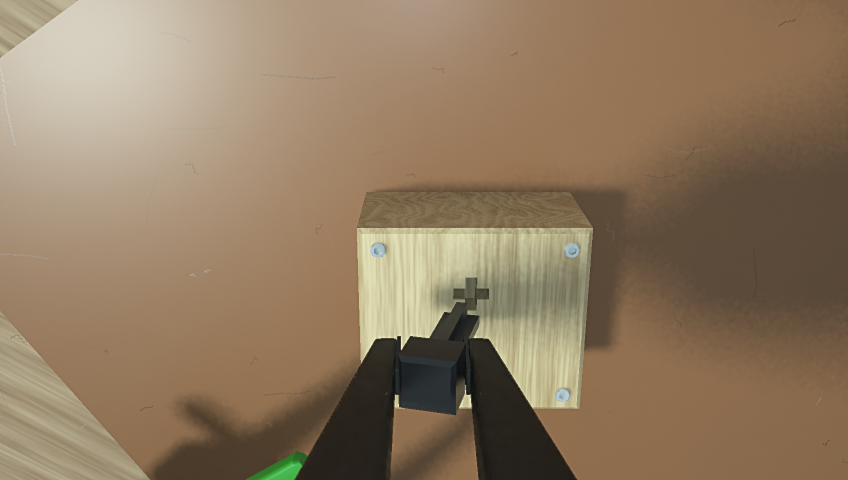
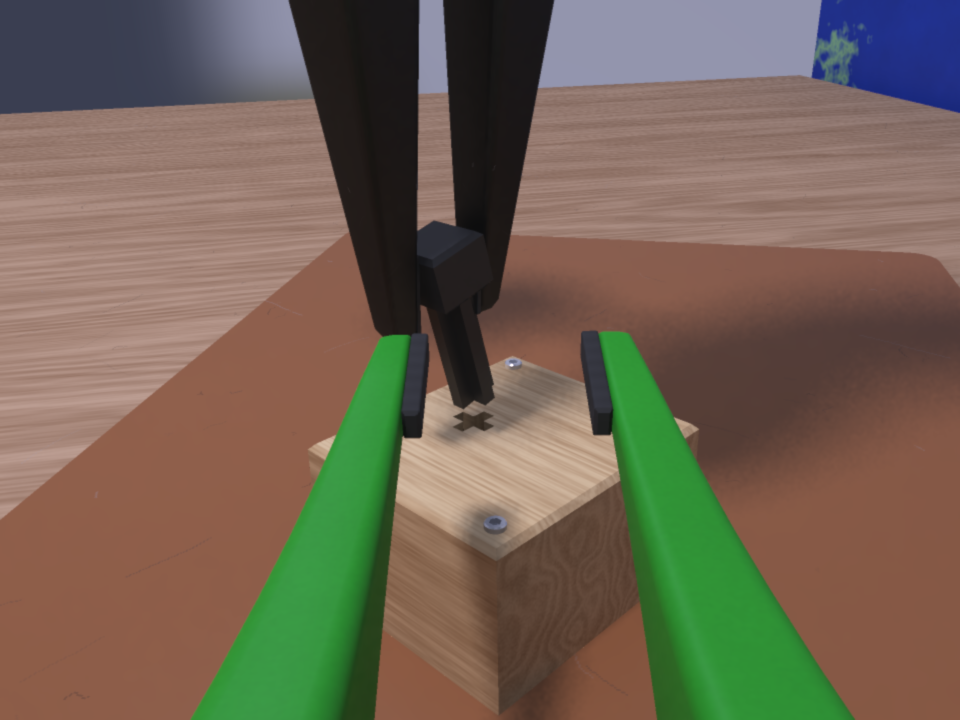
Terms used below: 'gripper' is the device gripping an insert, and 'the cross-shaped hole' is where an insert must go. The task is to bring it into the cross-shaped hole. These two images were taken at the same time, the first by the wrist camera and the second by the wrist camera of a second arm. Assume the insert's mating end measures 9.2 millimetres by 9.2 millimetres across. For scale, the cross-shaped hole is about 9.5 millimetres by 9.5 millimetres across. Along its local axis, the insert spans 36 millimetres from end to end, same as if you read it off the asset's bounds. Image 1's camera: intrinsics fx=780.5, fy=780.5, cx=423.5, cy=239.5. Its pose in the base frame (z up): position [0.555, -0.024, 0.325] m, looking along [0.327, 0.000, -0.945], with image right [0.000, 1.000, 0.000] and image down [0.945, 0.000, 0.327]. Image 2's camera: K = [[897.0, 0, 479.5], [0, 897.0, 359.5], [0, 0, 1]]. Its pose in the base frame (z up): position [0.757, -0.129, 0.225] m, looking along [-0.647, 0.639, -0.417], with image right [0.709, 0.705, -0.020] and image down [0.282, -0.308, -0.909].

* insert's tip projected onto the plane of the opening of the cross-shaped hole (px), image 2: (474, 431)
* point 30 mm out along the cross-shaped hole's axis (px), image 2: (470, 288)
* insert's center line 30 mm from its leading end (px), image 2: (440, 269)
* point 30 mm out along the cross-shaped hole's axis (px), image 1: (478, 345)
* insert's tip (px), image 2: (474, 394)

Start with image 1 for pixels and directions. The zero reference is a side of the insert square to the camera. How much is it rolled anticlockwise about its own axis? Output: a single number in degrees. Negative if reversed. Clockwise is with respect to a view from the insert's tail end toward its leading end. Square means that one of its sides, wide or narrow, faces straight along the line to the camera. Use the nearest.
24
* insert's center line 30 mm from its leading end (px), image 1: (433, 373)
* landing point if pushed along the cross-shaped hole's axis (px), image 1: (460, 305)

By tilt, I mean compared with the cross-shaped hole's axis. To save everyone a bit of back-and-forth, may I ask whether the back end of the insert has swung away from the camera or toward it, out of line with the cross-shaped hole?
Toward

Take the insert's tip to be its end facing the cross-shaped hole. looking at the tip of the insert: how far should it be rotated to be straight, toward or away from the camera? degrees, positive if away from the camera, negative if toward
-2°

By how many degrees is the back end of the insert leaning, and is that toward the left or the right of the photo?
15°, toward the left.

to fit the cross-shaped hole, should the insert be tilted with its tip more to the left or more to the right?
left
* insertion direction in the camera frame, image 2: [0.02, 0.91, 0.42]

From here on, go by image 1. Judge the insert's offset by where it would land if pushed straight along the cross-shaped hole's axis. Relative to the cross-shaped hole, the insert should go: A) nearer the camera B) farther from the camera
A

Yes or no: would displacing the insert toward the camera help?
Yes
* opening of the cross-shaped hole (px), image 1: (471, 293)
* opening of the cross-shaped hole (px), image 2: (473, 421)
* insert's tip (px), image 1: (461, 318)
